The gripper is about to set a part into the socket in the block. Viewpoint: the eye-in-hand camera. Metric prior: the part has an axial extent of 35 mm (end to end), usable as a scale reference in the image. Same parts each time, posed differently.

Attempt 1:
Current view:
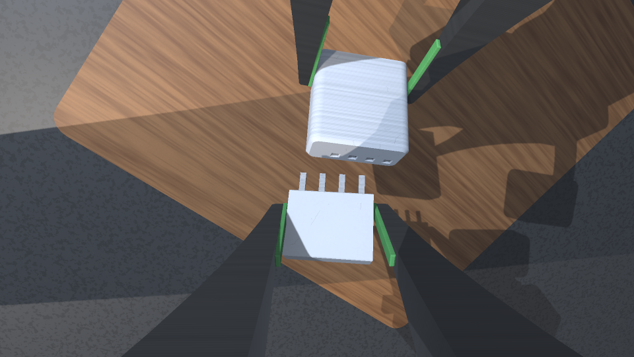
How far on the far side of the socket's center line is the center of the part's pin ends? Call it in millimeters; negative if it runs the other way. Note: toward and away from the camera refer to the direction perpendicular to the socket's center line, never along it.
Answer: -9.4
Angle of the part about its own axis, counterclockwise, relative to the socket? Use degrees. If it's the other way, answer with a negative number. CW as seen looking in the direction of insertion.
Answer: 12.5
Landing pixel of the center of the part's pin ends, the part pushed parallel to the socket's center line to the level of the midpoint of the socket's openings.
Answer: (333, 149)

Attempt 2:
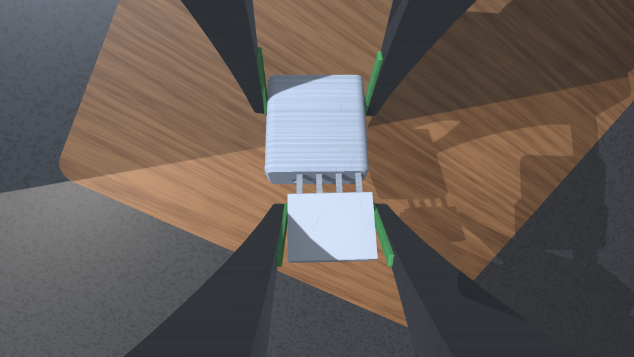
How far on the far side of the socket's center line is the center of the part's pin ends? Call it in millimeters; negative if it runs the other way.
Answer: -9.3
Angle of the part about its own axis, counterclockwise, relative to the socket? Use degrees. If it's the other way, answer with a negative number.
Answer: 0.0
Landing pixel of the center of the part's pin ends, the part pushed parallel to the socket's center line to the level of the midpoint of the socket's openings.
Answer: (328, 173)

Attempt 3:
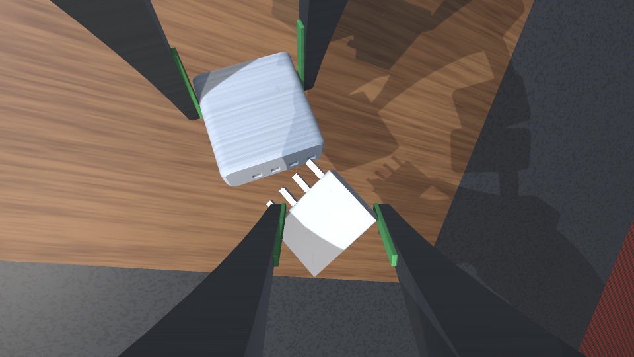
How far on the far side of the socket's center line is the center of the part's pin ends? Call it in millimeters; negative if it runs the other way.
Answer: -3.7
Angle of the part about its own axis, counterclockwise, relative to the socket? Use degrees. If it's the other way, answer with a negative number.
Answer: 27.8
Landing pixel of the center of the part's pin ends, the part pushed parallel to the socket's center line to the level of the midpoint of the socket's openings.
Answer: (282, 164)
